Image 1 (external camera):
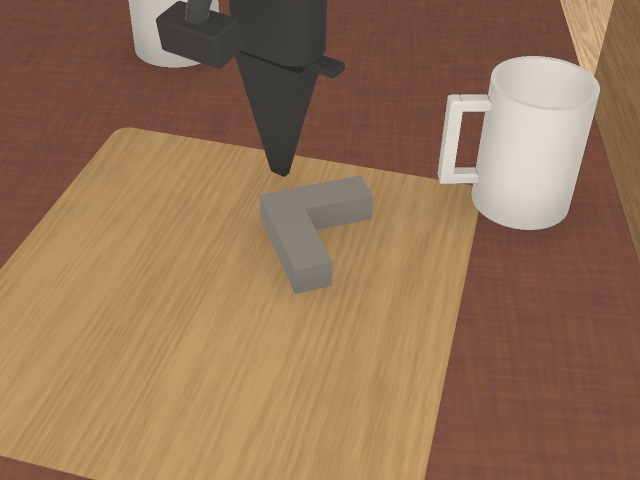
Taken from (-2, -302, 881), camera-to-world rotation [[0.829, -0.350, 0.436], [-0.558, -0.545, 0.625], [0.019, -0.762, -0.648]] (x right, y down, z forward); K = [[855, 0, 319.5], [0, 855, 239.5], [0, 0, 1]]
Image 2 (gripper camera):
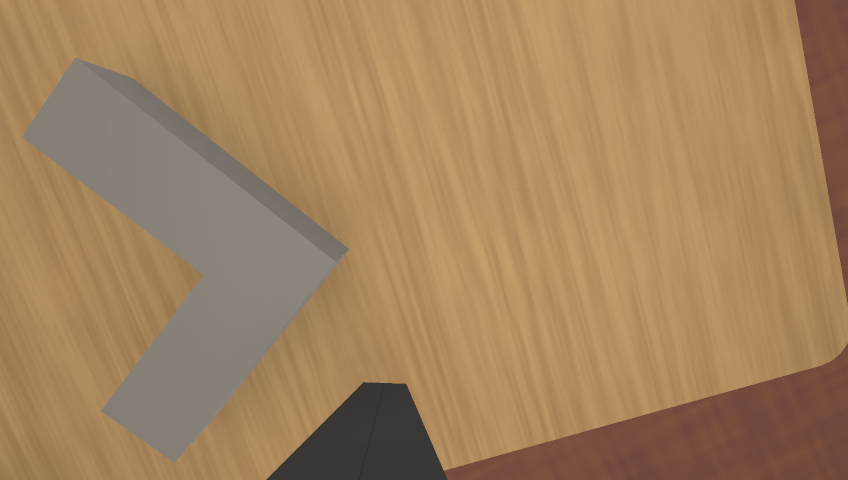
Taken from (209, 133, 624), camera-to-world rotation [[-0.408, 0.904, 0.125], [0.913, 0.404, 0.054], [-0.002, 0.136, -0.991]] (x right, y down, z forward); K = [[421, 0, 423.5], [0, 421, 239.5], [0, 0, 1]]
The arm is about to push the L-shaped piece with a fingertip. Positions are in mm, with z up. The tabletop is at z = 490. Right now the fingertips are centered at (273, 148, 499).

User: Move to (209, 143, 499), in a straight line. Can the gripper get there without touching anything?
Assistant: Yes
